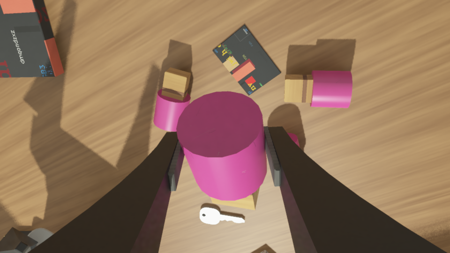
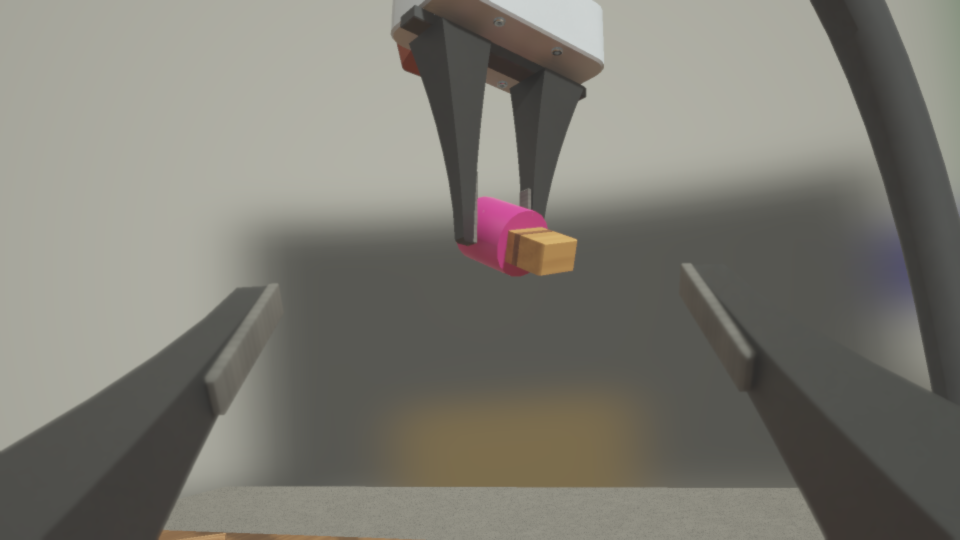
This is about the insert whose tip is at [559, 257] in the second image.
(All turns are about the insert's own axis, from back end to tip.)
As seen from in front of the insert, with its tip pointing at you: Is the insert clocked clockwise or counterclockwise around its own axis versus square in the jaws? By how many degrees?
16 deg counterclockwise
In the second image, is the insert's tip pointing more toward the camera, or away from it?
Toward
